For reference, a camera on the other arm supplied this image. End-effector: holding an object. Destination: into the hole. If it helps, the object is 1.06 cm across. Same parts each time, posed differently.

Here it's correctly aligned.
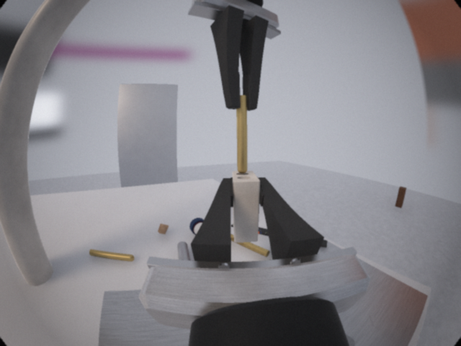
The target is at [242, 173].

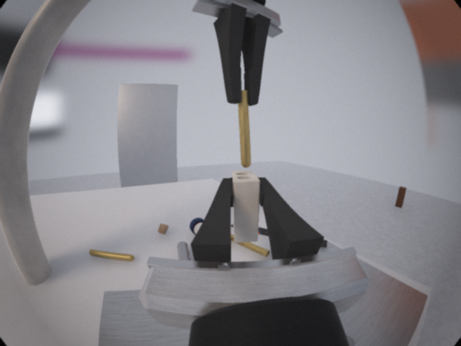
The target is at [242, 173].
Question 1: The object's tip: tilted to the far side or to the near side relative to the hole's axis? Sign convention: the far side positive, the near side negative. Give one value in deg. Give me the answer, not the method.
1.3
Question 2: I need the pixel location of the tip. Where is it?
[246, 167]
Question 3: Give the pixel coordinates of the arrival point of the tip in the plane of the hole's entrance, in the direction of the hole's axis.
[246, 173]
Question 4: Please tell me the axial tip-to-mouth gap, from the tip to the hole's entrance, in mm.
5.9 mm

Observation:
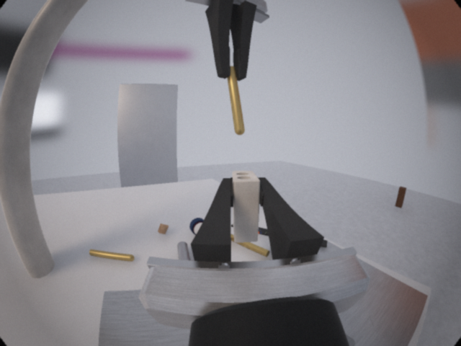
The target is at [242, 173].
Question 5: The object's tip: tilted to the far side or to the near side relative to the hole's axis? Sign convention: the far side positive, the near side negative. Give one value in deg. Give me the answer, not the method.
-8.8
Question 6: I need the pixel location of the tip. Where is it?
[240, 135]
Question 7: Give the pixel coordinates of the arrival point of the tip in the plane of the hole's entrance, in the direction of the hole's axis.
[240, 173]
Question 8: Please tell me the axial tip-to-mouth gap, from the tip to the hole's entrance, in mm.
39.3 mm

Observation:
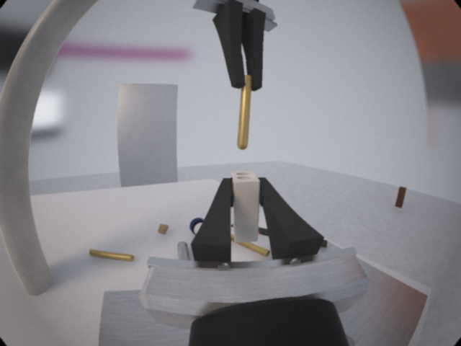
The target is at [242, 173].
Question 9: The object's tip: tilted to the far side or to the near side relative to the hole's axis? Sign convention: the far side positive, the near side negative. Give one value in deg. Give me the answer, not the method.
-9.9
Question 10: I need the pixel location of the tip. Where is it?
[242, 149]
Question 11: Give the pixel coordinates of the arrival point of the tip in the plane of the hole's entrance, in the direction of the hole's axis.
[242, 175]
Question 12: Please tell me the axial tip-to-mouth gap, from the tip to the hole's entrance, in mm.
24.8 mm

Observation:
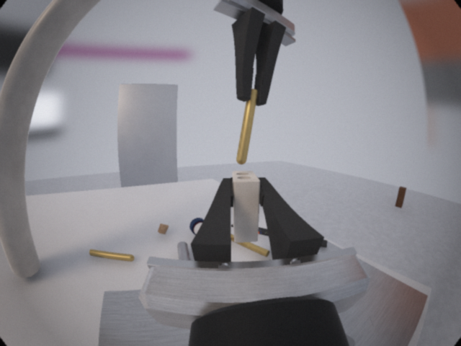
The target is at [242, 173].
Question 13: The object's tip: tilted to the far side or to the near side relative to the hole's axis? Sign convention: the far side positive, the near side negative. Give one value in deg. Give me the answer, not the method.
-7.4
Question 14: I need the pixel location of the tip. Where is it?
[240, 164]
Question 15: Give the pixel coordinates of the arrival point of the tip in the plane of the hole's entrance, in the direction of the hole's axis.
[240, 174]
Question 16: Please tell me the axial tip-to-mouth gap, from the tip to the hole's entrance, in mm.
10.0 mm

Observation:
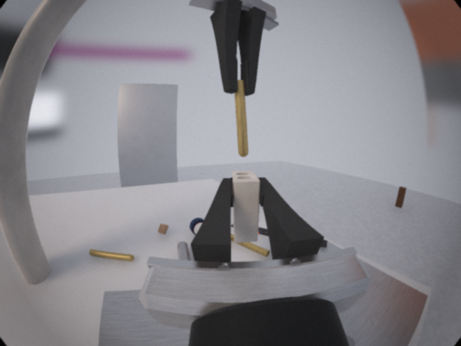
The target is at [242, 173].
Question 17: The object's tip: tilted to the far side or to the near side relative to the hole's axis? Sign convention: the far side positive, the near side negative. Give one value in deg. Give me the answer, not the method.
1.7
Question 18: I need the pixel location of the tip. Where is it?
[243, 156]
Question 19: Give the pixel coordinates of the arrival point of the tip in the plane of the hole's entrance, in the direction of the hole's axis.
[243, 173]
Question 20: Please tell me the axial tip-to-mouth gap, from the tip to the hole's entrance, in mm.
17.0 mm

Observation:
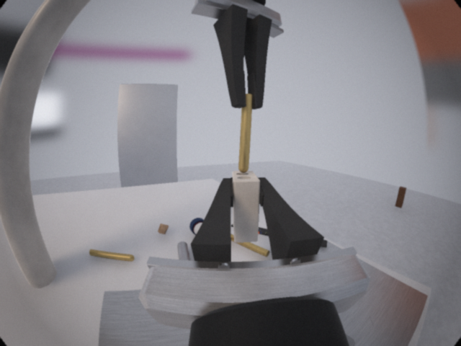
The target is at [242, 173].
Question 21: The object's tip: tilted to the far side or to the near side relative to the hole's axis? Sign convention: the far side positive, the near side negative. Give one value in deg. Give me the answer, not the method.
-1.6
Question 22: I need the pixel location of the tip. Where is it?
[243, 172]
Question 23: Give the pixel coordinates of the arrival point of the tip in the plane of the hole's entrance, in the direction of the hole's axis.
[243, 174]
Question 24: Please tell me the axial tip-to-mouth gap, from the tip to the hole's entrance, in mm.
1.6 mm

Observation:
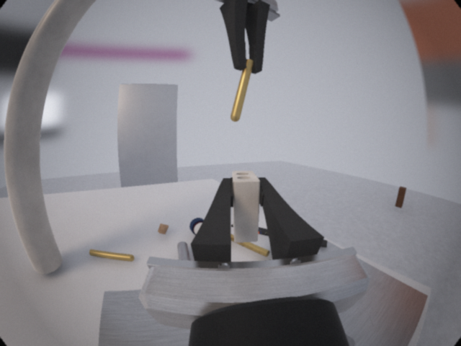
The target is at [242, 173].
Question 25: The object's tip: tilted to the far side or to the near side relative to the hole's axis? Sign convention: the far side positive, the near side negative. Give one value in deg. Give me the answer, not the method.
-8.6
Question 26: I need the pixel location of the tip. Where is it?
[234, 121]
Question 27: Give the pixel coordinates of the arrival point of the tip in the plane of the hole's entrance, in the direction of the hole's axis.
[234, 171]
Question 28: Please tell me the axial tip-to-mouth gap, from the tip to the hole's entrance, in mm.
54.2 mm
